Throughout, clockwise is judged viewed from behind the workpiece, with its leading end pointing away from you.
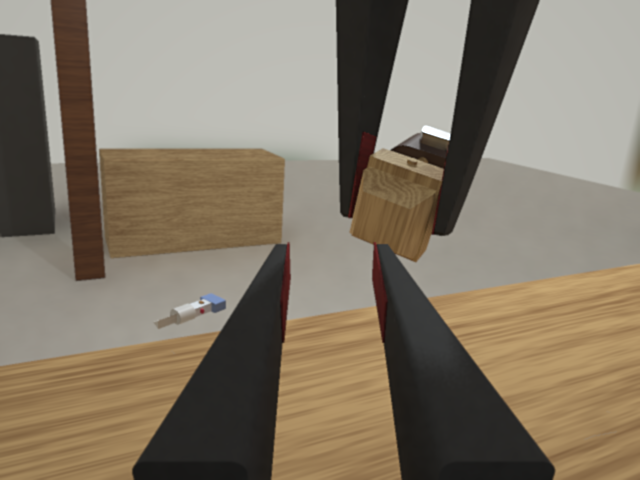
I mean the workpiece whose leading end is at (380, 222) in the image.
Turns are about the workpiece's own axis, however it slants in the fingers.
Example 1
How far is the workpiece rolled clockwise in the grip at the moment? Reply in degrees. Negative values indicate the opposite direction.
-11.5
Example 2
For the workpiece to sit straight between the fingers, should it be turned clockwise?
Yes
